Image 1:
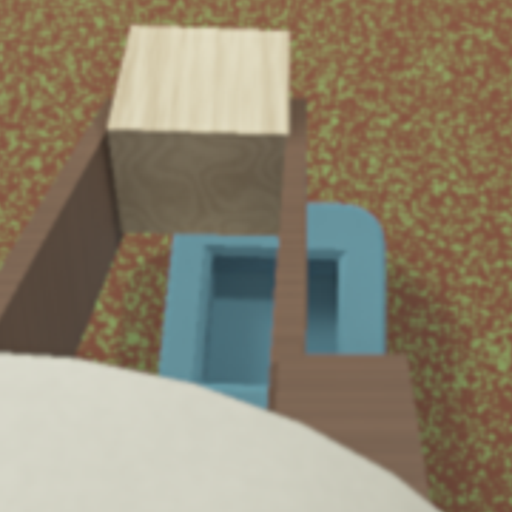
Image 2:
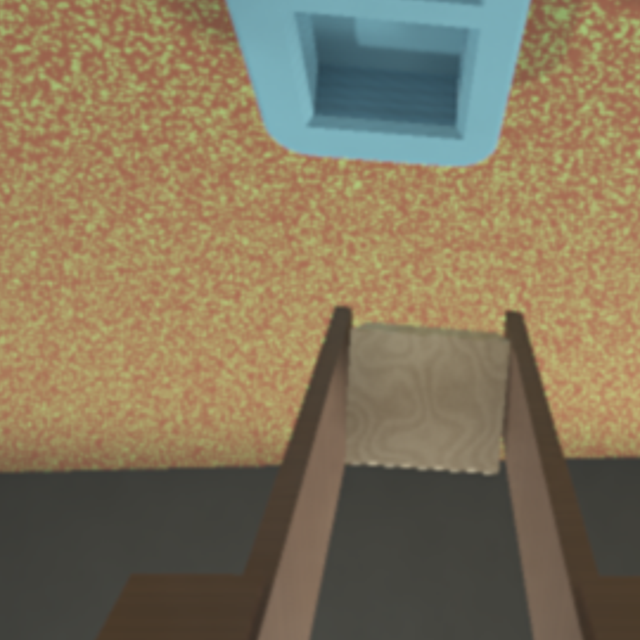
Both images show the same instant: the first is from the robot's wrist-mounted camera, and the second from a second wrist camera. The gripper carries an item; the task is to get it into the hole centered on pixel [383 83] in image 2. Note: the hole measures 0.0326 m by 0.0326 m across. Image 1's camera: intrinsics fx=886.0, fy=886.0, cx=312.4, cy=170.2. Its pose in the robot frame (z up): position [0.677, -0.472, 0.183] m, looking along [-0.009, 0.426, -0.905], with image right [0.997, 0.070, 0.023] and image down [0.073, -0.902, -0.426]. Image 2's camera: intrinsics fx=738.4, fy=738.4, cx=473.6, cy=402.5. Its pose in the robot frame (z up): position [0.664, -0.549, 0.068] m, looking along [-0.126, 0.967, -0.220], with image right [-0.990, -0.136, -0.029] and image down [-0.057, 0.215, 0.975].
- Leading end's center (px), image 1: (208, 179)
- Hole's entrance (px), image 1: (272, 317)
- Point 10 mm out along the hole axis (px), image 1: (271, 305)
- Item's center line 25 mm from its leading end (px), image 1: (205, 82)
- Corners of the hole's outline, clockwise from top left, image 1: (211, 252), (339, 257), (336, 386), (200, 381)
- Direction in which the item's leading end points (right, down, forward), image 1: [-0.05, 0.73, 0.69]
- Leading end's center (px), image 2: (432, 330)
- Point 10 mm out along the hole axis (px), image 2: (380, 126)
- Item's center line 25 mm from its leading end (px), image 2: (423, 444)
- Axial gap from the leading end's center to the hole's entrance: 48 mm
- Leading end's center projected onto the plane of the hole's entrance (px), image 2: (440, 128)
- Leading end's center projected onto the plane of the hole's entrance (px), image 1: (224, 259)
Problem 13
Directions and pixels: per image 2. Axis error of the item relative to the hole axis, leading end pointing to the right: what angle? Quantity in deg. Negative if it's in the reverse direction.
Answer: 1
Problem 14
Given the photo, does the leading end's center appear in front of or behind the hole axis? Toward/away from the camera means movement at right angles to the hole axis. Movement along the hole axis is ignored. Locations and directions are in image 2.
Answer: Behind
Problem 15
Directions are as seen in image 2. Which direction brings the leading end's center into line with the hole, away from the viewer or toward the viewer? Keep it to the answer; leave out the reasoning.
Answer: Toward
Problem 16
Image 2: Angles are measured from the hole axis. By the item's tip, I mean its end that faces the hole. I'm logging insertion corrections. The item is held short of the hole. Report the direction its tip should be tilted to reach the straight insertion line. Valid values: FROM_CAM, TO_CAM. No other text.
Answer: FROM_CAM
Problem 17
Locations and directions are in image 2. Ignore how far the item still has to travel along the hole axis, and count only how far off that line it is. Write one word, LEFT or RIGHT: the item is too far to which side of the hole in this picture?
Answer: RIGHT
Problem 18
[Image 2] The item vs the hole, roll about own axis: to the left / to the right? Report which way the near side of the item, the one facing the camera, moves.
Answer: Left
